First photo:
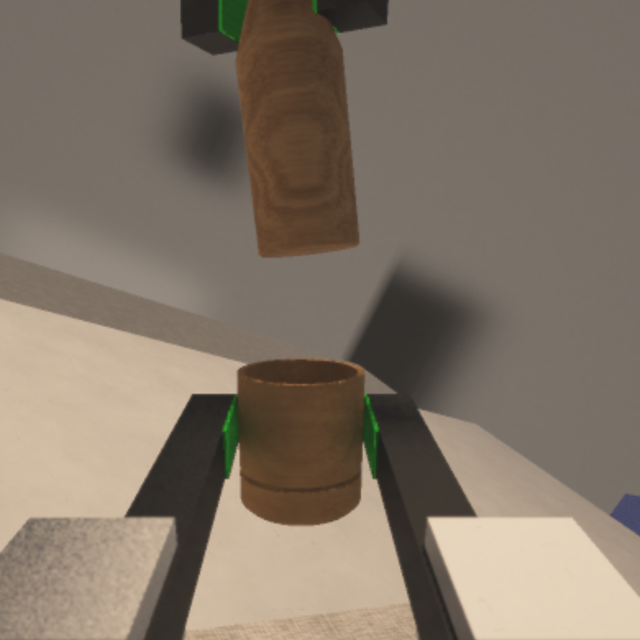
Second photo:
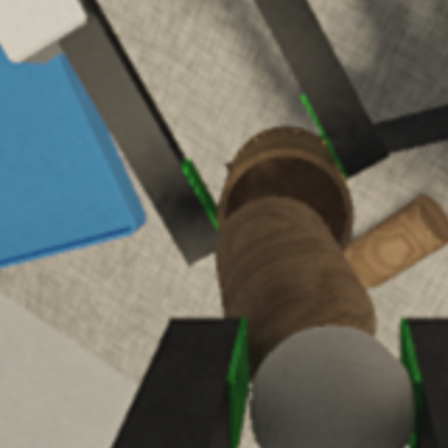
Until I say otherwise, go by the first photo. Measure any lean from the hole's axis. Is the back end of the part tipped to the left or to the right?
left
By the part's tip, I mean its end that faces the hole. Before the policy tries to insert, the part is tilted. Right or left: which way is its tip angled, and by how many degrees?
Right, 6 degrees
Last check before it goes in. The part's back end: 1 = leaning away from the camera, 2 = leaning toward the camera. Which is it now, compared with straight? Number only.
1
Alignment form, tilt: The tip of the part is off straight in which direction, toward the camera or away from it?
The tip is off straight by 4° toward the camera.
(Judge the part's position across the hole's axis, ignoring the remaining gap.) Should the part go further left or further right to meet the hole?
left
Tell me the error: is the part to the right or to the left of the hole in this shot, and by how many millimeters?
To the right, 2.1 millimeters
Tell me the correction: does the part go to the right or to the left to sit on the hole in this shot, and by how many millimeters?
To the left, 2.1 millimeters
